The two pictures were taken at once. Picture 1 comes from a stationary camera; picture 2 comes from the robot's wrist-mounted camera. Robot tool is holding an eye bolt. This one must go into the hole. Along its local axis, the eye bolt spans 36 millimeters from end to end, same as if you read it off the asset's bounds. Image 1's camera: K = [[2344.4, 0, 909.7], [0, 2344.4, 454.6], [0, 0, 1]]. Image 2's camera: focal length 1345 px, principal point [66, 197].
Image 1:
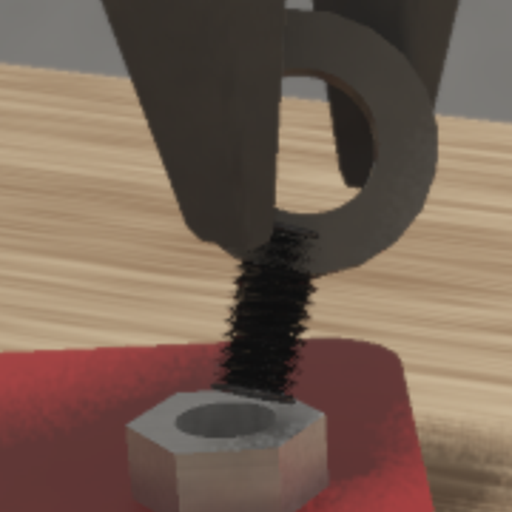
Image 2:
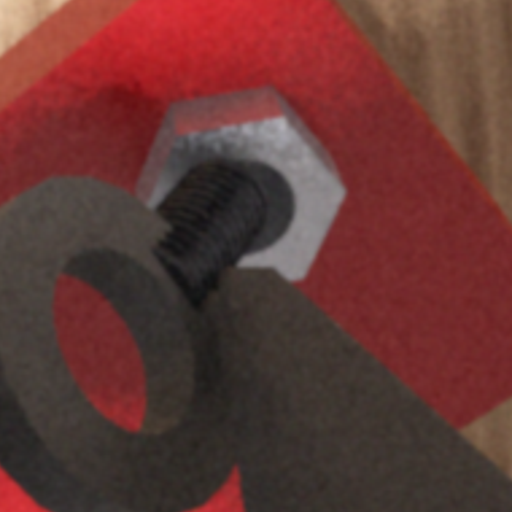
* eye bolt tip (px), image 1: [252, 397]
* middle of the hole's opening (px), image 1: [226, 419]
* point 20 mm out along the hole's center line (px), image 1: [211, 210]
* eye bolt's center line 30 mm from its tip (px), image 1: [315, 80]
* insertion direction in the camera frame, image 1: [-0.05, 0.92, 0.38]
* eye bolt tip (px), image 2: [226, 199]
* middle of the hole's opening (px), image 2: [242, 208]
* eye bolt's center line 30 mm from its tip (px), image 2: [62, 399]
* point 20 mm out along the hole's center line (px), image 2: [275, 330]
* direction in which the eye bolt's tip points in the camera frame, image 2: [0.45, -0.43, 0.78]
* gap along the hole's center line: 2.1 mm
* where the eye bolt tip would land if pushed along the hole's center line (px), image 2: [224, 188]
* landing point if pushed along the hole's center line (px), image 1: [254, 418]
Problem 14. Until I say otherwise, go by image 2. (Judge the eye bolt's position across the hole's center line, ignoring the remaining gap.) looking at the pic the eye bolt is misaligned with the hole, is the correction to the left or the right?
to the right
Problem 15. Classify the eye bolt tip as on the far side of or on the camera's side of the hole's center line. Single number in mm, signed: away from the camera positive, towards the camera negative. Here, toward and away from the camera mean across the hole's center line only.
-2.3
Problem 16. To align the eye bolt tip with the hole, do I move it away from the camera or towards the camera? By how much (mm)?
away, 2.3 mm
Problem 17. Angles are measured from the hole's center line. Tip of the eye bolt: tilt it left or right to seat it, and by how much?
Left by 27°
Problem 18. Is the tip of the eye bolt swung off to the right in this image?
Yes.
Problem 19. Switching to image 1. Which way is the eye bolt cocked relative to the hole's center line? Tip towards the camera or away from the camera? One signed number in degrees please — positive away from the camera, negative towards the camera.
-23
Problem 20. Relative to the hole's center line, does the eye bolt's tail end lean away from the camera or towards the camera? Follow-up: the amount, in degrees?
away, 23 degrees
